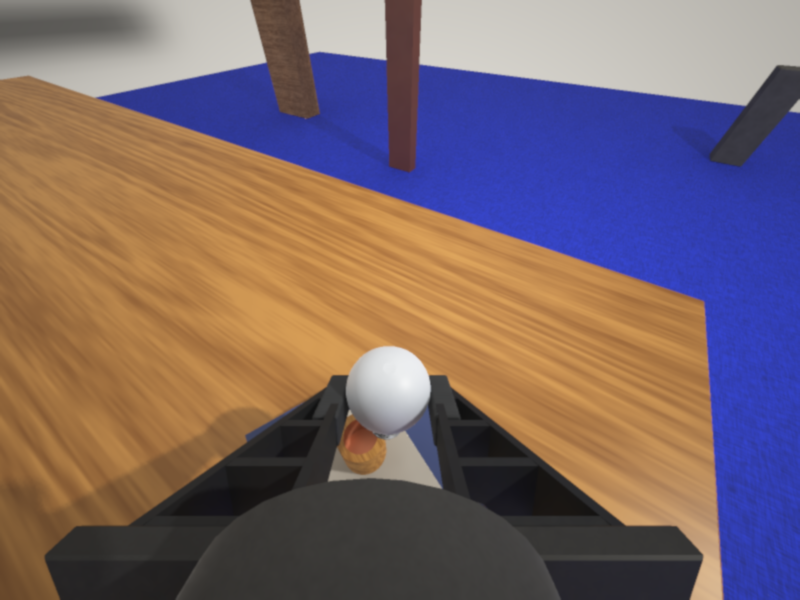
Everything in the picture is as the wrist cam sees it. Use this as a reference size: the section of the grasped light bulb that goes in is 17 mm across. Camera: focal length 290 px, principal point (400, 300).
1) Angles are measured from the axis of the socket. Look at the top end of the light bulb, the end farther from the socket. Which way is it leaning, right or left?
Right
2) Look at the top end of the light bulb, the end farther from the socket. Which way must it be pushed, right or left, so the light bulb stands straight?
Left
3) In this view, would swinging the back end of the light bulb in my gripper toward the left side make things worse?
No
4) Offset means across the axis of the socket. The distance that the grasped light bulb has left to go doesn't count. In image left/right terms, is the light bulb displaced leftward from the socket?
No
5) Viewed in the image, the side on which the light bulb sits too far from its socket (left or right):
Right
